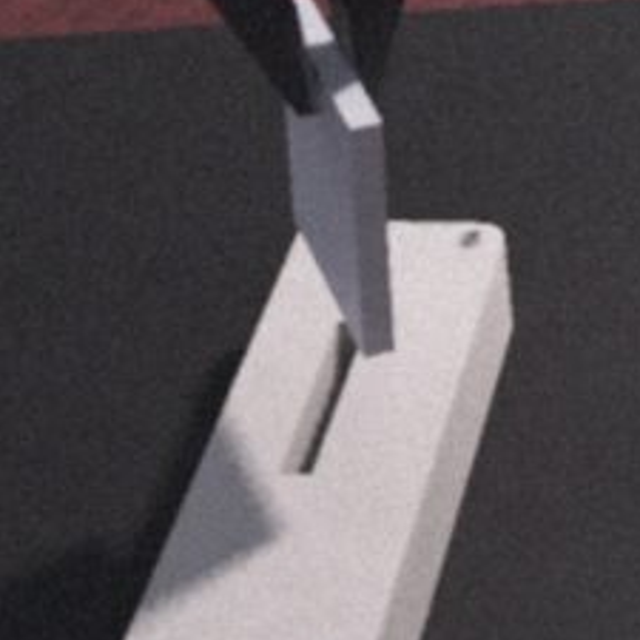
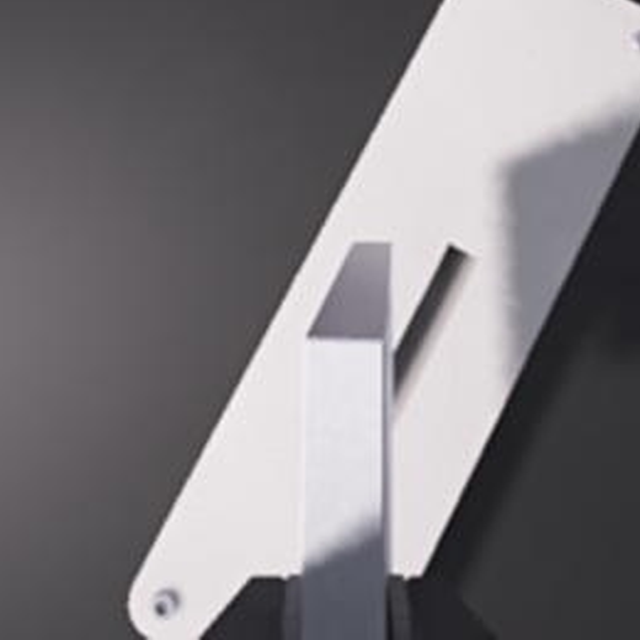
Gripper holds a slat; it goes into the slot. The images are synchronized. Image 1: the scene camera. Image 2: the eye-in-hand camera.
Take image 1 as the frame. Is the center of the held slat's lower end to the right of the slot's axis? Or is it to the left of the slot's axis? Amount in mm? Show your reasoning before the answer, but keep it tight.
Leading end at (343, 285), slot at (325, 395)
Gap along the axis ≈ 23.1 mm
Pushed straight in, it lands at (357, 395)
Its miss has a component of 32.5 px to the right
Scale that way ≈ 5.95 px/mm
Offset = 32.5 / 5.95 = 5.5 mm
Final answer: right, 5.5 mm
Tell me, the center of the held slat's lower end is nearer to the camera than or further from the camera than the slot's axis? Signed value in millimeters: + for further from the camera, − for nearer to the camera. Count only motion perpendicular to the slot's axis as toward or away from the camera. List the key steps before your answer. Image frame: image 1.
Image 1: leading end at (343, 285), slot at (325, 395)
Image 2: leading end at (372, 417), slot at (402, 372)
Let g be the gap along the axis, d the offset away from image 1's camera, and s the offset to the right in image 1
s ≈ 5.5 mm
In image 1 it looks 17.8 mm out along the axis: 0.81 g + 0.58 d = 17.8
In image 2 it looks 4.7 mm out along the axis: 0.34 g + 0.89 d - 0.31 s = 4.7
Solving: g = 23.2 mm, d = -1.6 mm
Final answer: -1.6
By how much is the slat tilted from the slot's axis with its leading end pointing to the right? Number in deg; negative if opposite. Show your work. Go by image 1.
Leading end at (343, 285)
30 mm back along its center line: (332, 133)
If it were straight, that would be at (323, 133)
The difference has a component of 9.4 px to the right
At about 6.27 px/mm, that's 9.4 / 6.27 = 1.5 mm
Its back end leans asin(1.5 / 30) = 3° that way, so its leading end points to the left
Final answer: -3
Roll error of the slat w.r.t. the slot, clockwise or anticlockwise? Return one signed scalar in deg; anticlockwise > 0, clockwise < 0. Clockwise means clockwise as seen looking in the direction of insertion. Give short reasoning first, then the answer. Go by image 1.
Across its leading end, its midline runs from (327, 288) to (358, 281)
Matched to the slot, that would run from (327, 284) to (358, 286)
So it's rolled about 28° anticlockwise
Final answer: 28
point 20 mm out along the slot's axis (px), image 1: (311, 299)
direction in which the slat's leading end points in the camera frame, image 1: [-0.05, 0.86, 0.51]
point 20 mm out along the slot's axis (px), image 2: (410, 429)
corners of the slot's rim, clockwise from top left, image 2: (449, 242), (479, 259), (353, 509), (322, 490)
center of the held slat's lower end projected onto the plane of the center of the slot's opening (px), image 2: (371, 354)
